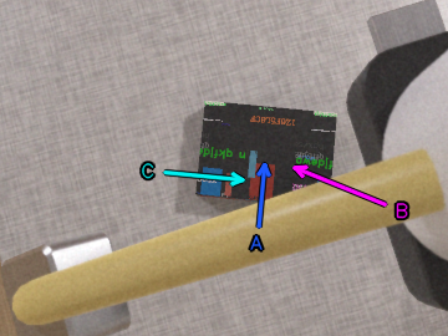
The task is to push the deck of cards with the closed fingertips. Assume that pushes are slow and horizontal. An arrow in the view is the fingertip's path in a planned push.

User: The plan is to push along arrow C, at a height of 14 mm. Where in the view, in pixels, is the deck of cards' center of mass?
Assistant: (265, 155)

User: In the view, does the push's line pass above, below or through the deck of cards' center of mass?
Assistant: Below it

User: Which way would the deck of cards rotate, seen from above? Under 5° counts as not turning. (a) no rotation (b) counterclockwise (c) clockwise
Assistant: b
